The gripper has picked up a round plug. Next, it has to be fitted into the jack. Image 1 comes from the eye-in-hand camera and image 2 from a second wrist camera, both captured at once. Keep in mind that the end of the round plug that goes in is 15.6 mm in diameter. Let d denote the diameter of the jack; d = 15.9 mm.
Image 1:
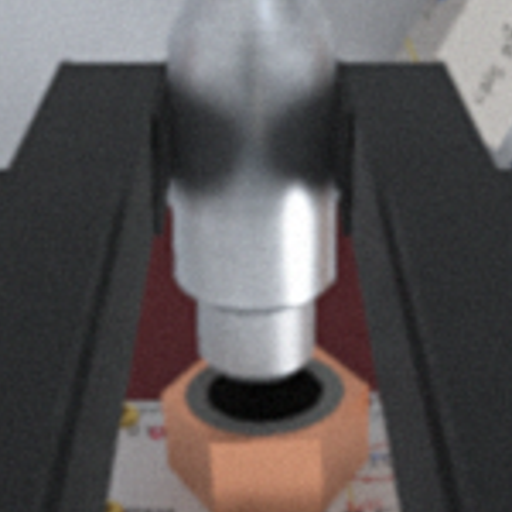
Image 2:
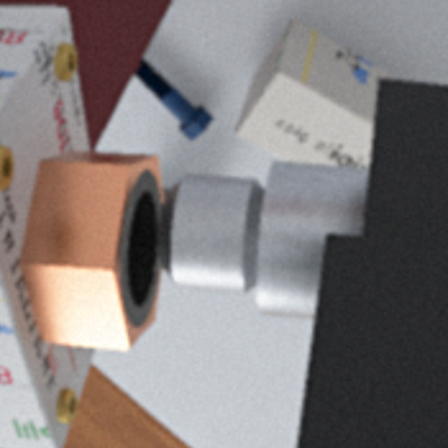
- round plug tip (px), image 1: (257, 361)
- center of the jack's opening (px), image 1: (264, 391)
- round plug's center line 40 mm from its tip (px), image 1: (251, 84)
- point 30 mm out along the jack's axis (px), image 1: (254, 190)
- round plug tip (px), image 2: (167, 228)
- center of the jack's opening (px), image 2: (143, 248)
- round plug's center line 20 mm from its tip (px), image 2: (312, 241)
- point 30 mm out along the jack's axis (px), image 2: (364, 264)
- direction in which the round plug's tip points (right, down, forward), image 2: [-1.00, -0.08, -0.03]
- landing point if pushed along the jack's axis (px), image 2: (148, 227)
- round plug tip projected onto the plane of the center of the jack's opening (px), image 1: (258, 377)
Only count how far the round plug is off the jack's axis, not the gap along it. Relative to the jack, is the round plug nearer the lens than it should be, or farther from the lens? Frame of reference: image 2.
Farther
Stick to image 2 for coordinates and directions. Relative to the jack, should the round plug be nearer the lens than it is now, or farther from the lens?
Nearer
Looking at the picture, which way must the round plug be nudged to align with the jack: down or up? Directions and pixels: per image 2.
Down
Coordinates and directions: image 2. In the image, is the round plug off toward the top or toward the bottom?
Top
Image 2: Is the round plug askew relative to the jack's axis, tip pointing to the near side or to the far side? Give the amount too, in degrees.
near side, 1.1°
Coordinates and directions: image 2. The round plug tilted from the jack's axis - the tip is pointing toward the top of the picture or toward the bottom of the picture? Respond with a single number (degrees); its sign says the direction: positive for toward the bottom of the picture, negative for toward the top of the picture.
-1.0
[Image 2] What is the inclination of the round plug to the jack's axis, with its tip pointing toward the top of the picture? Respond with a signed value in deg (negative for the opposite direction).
1.0
